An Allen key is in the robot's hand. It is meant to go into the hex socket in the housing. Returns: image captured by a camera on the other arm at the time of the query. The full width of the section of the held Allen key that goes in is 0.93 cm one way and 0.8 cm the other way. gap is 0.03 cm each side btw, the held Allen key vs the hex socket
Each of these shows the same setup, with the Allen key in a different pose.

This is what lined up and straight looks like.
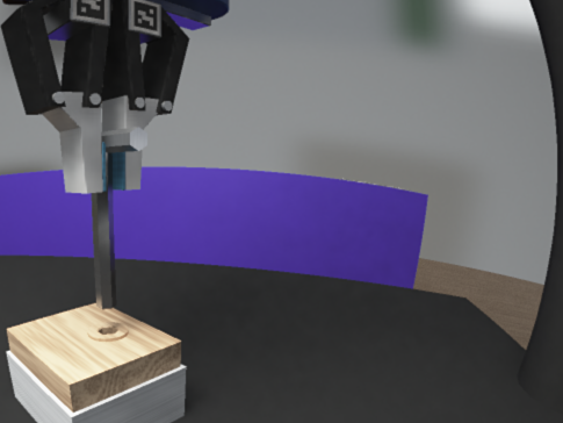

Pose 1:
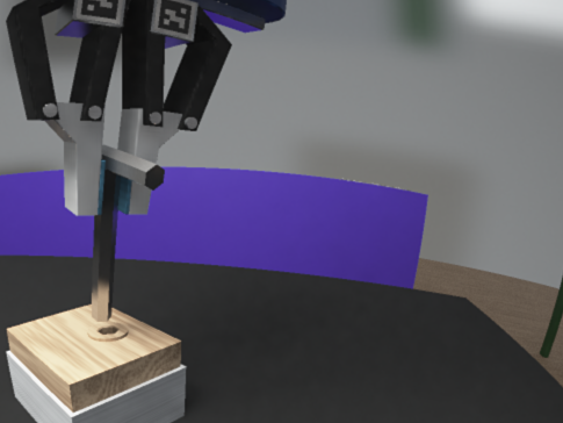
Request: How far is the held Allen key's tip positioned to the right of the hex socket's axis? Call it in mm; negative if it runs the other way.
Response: -2.6
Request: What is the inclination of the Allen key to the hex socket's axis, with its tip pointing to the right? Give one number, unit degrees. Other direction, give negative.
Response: -4

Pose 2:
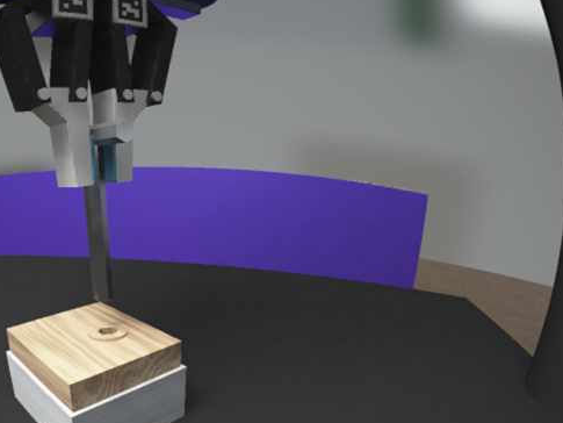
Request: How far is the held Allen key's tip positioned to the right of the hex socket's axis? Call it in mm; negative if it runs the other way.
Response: -1.2
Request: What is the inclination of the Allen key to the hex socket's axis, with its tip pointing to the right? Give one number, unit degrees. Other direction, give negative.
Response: 2

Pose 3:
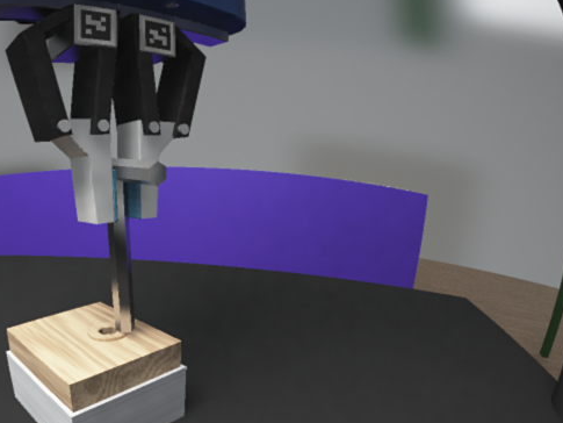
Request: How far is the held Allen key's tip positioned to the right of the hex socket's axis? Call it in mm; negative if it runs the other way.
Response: 8.3
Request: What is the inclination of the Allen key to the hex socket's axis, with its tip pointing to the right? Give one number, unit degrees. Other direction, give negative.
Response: 2

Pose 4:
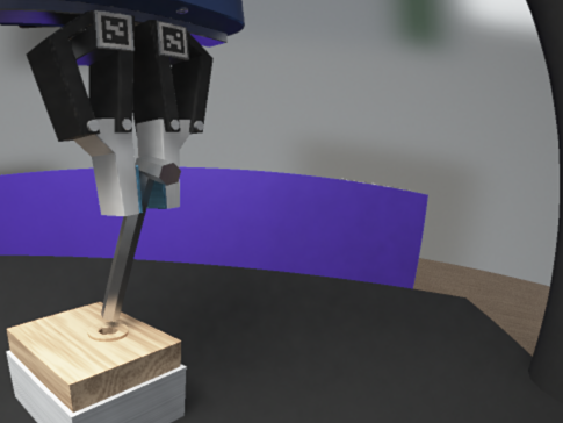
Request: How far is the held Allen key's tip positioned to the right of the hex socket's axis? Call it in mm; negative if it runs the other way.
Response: 1.1
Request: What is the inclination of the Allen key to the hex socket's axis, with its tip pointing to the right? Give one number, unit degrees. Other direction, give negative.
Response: -15

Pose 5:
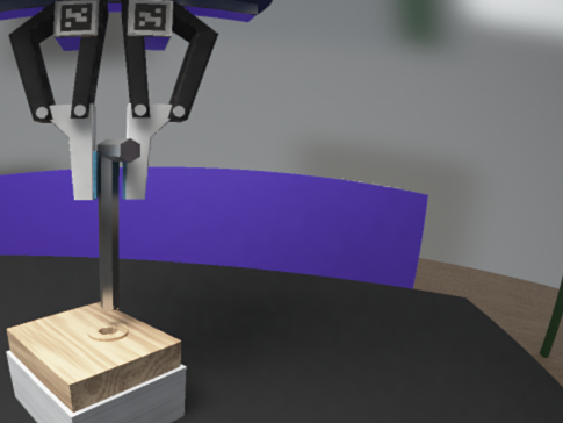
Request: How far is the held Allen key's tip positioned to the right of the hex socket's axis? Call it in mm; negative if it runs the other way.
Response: 1.5
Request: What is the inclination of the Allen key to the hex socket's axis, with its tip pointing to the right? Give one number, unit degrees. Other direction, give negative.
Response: -1

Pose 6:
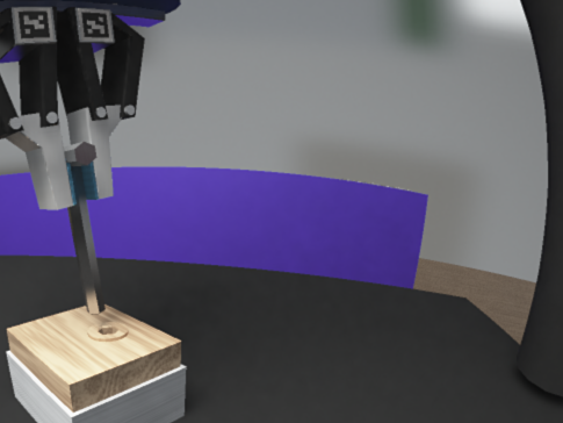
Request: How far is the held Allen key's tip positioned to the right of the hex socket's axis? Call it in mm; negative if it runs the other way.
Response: -4.9
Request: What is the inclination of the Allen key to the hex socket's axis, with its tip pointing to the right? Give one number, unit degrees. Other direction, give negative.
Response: 7

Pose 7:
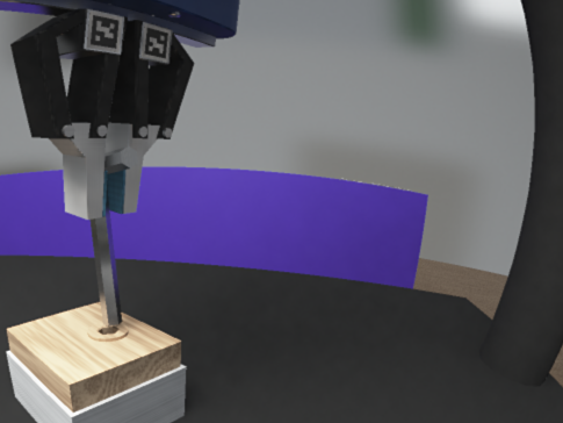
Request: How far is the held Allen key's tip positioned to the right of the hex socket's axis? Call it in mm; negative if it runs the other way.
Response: 2.6
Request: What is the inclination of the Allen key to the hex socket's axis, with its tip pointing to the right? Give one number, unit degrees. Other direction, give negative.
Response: 4
